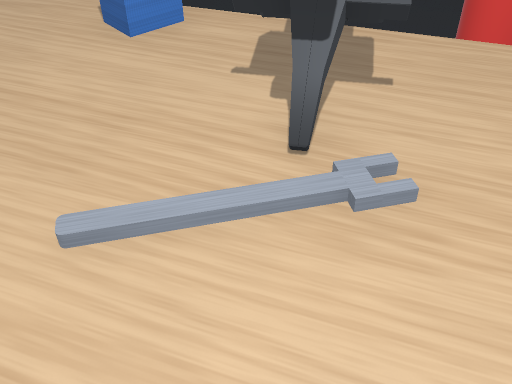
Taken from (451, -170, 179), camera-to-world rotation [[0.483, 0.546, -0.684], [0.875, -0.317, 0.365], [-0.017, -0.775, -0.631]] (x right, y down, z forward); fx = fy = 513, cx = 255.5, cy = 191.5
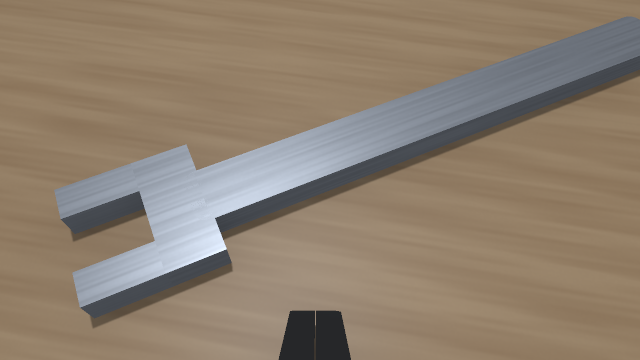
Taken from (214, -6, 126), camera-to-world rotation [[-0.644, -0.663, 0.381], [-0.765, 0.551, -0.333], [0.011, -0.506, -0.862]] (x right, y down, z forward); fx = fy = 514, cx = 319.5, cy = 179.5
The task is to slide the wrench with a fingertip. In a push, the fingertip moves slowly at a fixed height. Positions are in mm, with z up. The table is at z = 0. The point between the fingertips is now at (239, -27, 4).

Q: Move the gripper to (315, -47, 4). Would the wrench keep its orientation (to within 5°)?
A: No.
